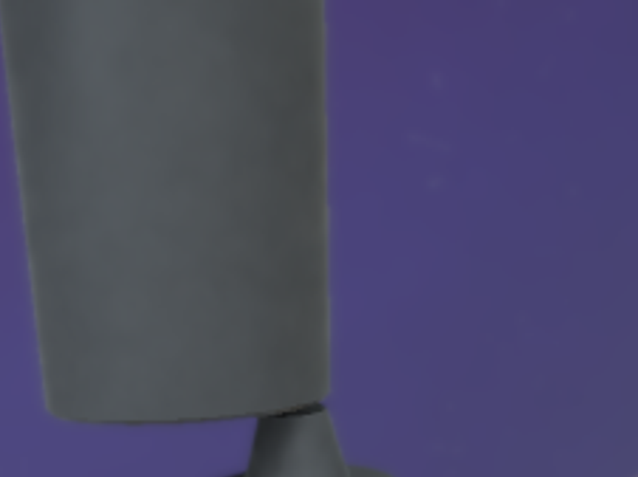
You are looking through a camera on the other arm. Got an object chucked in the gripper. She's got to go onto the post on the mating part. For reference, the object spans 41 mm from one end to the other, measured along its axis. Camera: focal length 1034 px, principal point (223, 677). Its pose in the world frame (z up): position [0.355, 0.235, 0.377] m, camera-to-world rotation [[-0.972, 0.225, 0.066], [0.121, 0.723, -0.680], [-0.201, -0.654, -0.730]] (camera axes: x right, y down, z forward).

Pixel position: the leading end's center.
(188, 402)
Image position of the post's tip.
(292, 409)
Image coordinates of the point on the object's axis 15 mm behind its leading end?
(171, 145)
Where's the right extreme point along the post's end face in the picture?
(327, 406)
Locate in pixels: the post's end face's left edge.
(258, 412)
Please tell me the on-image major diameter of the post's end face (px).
69 px
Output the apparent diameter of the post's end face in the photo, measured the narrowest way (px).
13 px
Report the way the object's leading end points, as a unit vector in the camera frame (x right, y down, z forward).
[0.06, 0.92, 0.39]
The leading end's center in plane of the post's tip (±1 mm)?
Yes
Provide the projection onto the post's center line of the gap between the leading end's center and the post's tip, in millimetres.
0.6 mm
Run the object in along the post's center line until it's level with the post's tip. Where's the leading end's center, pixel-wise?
(189, 411)
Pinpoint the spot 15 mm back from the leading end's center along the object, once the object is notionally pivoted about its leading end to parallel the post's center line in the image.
(163, 145)
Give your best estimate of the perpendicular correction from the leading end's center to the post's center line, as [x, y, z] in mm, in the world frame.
[-6.5, 2.7, 0.0]
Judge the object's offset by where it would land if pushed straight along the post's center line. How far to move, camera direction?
2.2 mm toward the camera.
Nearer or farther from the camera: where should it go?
nearer
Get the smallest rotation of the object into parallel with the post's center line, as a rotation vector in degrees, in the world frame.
[-2, 2, 0]
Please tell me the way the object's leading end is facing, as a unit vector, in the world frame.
[0.18, 0.41, -0.89]
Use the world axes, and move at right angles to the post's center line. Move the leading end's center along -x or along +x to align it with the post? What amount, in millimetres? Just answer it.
-x, 6.5 mm
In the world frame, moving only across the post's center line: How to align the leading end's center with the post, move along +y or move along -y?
+y
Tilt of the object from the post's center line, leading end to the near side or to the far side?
Near side
